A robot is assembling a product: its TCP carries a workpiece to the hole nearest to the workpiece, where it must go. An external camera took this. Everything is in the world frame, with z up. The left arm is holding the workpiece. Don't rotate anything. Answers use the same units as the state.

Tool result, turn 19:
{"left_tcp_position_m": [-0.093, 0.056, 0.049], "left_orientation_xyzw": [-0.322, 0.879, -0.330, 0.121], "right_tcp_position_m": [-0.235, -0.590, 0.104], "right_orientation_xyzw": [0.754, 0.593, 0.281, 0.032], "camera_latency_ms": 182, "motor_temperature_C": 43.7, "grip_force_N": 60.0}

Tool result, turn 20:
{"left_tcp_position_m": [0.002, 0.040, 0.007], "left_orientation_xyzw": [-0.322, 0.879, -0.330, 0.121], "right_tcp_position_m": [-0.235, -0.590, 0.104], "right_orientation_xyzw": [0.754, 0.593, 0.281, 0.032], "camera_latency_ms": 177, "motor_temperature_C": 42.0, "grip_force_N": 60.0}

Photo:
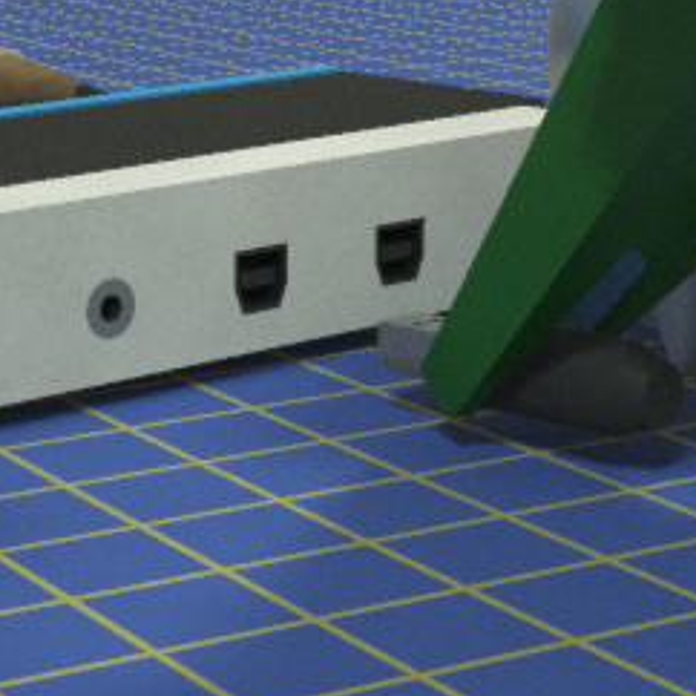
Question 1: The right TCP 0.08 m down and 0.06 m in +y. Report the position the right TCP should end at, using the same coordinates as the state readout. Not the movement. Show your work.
Now at [-0.235, -0.590, 0.104]
Move by [0.000, 0.060, -0.080]
x: -0.235 + 0.000 = -0.235
y: -0.590 + 0.060 = -0.530
z: 0.104 - 0.080 = 0.024
=> [-0.235, -0.530, 0.024]
